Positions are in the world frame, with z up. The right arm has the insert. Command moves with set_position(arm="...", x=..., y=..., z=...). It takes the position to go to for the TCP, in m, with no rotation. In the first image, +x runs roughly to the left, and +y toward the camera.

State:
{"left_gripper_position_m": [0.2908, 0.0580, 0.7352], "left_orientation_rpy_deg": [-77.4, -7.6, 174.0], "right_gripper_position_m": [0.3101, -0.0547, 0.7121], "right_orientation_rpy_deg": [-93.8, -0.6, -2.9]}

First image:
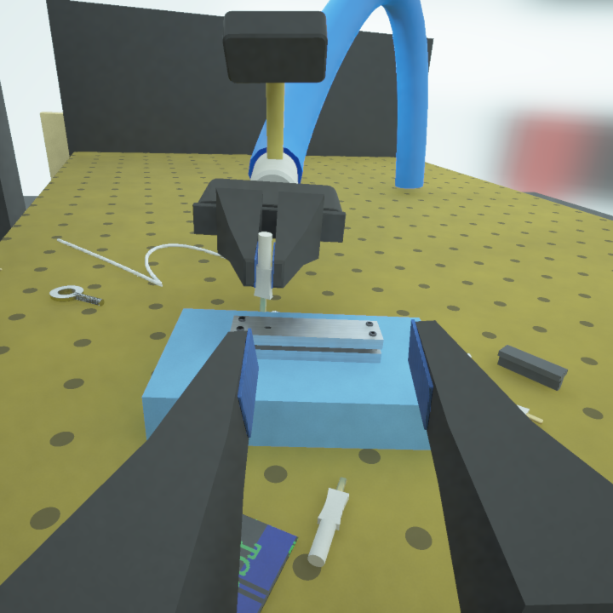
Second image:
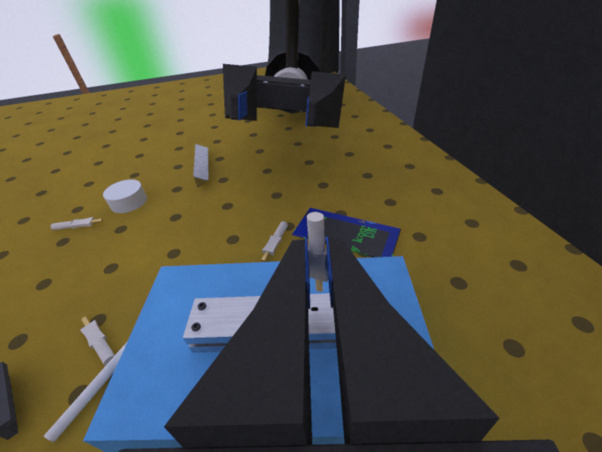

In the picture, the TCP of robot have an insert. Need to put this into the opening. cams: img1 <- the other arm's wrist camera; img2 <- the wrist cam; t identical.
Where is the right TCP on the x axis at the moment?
0.3101 m
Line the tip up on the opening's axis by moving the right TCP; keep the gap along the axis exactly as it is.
set_position(arm="right", x=0.3070, y=-0.0577, z=0.7121)
